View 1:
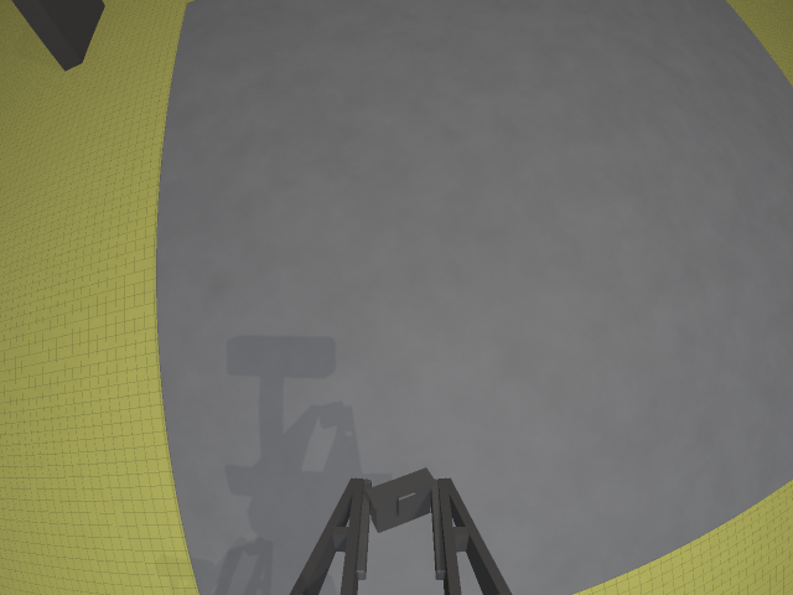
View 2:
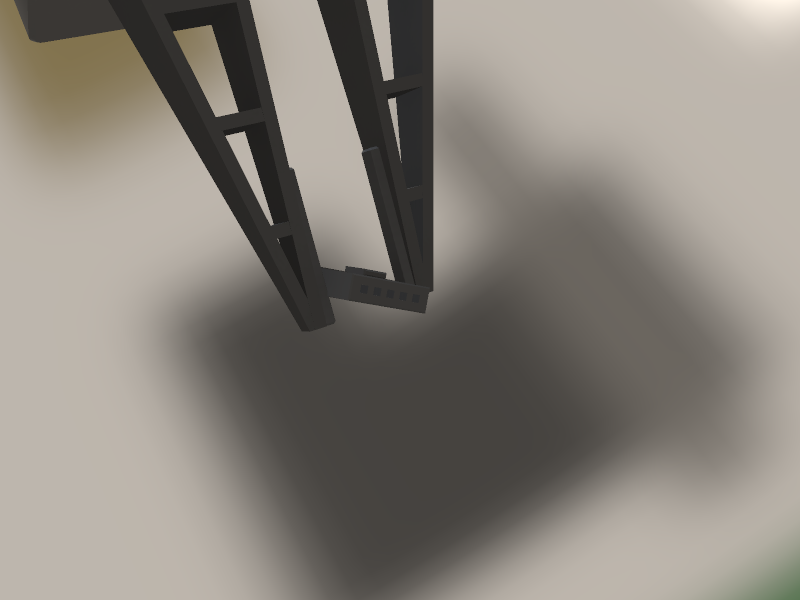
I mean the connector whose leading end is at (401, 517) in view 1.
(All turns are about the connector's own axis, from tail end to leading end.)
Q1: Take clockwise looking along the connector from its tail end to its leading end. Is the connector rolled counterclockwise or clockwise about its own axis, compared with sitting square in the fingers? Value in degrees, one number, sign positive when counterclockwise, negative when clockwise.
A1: 25

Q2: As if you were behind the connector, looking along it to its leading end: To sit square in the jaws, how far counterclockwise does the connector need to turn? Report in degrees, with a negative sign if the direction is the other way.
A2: -25
